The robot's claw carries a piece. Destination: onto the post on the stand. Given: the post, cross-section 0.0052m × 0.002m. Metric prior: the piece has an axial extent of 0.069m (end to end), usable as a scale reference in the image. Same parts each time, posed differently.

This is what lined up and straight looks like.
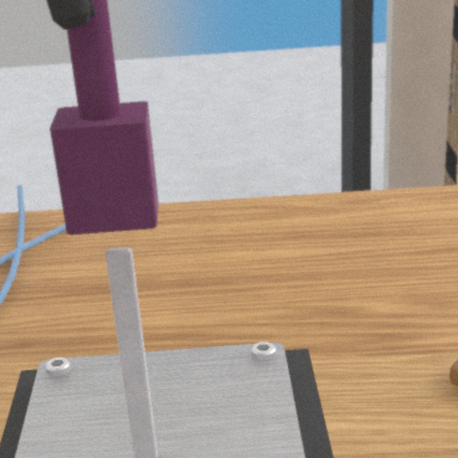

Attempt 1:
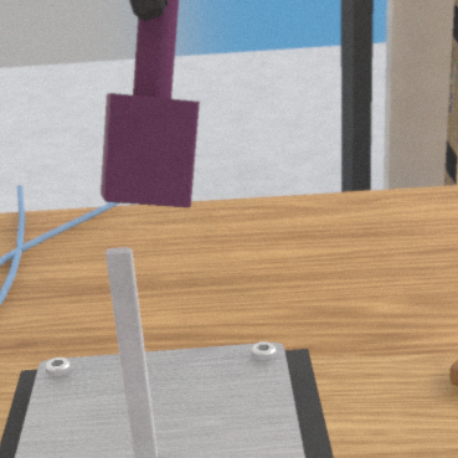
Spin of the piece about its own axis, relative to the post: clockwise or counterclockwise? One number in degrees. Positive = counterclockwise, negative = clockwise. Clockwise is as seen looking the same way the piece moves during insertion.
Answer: +9
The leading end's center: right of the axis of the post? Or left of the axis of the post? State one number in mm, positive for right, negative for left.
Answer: +6.1
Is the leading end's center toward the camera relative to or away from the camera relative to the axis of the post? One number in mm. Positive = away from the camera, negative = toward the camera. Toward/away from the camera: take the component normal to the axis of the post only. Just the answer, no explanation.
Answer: +6.9
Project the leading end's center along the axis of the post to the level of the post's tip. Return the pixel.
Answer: (147, 230)

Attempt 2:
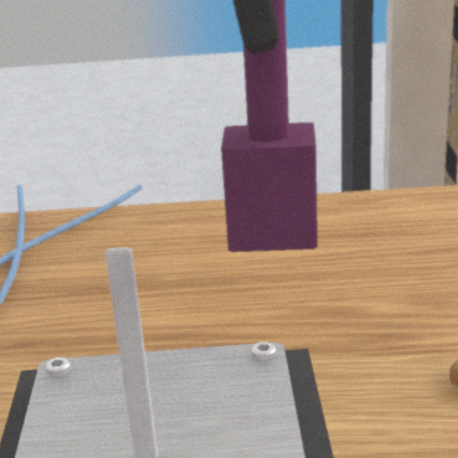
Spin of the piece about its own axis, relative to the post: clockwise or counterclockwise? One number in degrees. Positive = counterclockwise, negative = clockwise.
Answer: -5
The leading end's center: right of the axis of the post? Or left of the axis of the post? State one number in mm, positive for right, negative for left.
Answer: +29.4
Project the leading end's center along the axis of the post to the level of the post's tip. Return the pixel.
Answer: (273, 239)

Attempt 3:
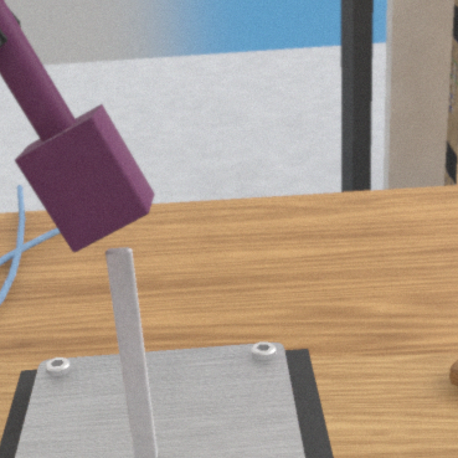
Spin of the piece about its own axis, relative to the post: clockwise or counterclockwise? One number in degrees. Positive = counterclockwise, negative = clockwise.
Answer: -1
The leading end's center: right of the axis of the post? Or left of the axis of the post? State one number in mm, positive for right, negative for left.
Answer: +0.1
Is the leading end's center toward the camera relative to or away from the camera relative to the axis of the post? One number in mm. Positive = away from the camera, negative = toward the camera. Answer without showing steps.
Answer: +1.1
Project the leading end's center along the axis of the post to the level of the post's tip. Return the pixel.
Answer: (118, 246)

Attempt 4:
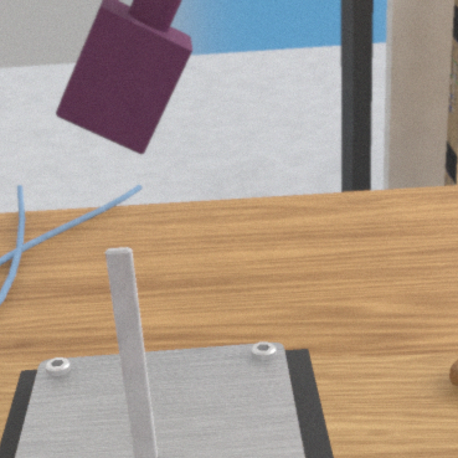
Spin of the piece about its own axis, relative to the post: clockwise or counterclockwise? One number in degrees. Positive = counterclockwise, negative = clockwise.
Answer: +1
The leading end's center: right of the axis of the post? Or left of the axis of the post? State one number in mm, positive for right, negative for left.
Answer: 0.0
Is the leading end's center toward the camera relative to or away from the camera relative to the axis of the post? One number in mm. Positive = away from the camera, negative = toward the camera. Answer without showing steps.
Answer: 0.0
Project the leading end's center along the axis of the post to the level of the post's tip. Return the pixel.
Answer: (118, 248)

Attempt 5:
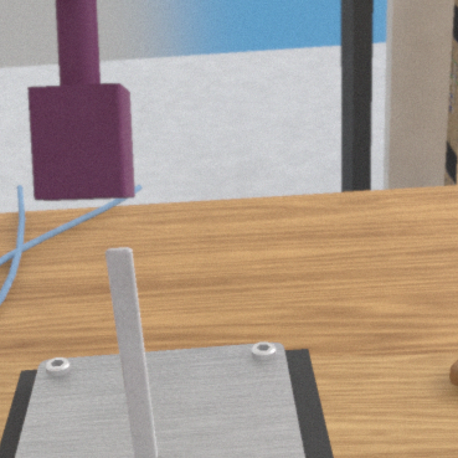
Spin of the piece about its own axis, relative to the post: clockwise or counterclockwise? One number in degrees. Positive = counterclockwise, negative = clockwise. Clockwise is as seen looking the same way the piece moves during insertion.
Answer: -4
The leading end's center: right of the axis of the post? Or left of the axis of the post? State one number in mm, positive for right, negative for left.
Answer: -4.6
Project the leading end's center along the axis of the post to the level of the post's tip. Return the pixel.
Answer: (94, 251)

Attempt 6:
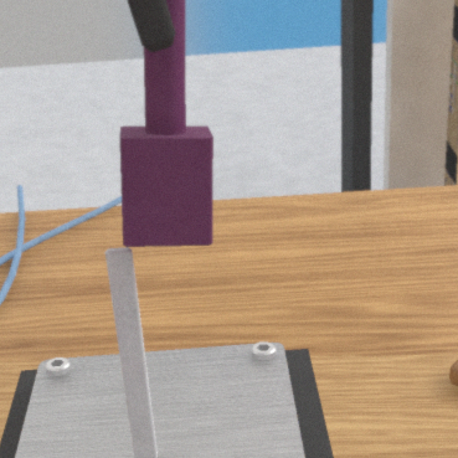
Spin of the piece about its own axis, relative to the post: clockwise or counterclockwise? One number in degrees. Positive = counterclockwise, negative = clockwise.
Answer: +3
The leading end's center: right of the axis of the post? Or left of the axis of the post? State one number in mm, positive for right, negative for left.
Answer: +9.4
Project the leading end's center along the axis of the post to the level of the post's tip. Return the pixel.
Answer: (167, 244)
